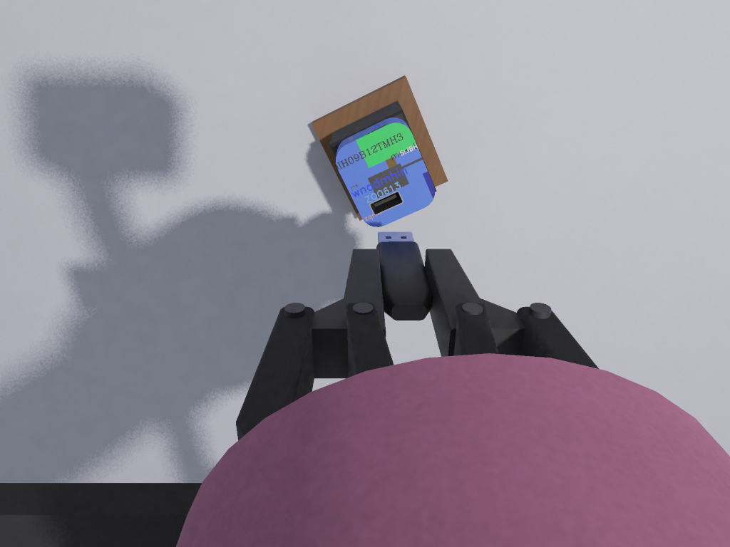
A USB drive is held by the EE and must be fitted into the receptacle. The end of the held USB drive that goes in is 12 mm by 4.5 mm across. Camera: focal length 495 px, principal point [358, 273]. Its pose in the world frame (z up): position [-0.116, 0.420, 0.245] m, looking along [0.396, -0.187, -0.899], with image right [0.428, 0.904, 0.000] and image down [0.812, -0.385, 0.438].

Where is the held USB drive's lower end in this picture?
[394, 237]

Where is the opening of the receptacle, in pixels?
[386, 203]

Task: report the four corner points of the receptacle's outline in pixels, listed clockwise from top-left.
[369, 204], [398, 191], [402, 202], [374, 214]

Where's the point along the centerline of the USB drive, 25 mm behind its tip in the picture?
[400, 267]

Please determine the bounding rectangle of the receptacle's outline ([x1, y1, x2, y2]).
[369, 191, 402, 214]

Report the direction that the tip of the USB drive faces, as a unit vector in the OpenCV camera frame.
[0.00, -0.44, 0.90]

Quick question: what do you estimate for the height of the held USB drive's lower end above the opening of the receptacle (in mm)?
30

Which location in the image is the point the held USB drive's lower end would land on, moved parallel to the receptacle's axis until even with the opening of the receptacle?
[389, 210]

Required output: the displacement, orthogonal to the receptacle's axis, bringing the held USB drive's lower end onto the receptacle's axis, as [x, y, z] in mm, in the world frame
[-3.3, -0.1, 0.0]

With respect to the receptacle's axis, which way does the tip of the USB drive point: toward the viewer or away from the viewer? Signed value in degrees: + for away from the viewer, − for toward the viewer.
0

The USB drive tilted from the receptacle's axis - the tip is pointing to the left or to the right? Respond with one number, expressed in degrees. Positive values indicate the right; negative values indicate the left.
0

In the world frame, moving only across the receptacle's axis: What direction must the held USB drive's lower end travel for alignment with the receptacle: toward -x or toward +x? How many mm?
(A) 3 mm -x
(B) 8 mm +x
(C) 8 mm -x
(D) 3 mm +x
A

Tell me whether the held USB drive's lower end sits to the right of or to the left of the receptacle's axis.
right

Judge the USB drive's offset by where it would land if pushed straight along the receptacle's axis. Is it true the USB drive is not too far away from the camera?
No

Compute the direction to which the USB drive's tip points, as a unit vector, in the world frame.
[0.00, 0.00, -1.00]

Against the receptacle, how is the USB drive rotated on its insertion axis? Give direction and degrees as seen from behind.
Clockwise 25°

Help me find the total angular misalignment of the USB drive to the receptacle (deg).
0
